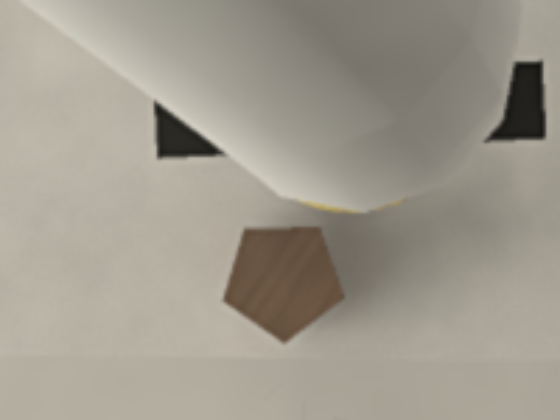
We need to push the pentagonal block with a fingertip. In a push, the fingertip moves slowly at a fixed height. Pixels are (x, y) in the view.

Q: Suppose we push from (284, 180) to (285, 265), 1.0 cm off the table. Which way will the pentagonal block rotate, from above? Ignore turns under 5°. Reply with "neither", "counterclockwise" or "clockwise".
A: neither
